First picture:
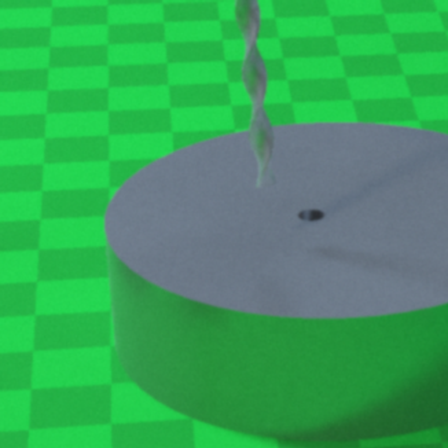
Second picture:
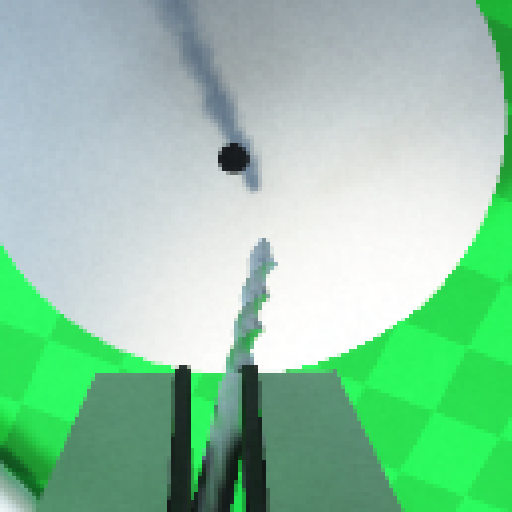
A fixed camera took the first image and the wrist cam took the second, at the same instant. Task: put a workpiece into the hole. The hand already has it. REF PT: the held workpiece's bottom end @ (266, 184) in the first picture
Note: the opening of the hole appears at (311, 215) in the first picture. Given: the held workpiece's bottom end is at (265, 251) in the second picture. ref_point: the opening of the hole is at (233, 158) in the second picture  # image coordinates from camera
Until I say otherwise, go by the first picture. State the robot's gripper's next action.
Tilt the workpiece's tail end 3° to the right and 6° nearer to the camera, pivoting on its leading end. Shift the workpiece 6.1 mm to the right and 7.1 mm further from the camera. Then slide it straight in.
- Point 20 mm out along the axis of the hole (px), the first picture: (306, 84)
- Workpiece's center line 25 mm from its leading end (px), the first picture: (246, 6)
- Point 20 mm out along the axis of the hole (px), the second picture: (236, 219)
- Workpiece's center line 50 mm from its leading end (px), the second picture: (219, 471)
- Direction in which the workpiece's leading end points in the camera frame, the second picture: [0.13, -0.43, 0.89]
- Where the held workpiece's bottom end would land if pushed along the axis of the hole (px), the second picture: (263, 225)
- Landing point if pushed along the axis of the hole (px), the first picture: (268, 238)
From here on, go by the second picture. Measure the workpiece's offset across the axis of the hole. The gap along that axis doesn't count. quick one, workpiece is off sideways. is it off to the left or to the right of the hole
to the right
